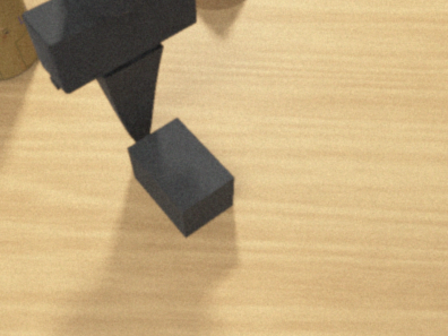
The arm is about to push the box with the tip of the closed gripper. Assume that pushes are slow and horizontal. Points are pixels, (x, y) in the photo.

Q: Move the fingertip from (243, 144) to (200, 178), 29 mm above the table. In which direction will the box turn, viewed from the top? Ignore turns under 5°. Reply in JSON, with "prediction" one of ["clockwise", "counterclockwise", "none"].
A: {"prediction": "clockwise"}
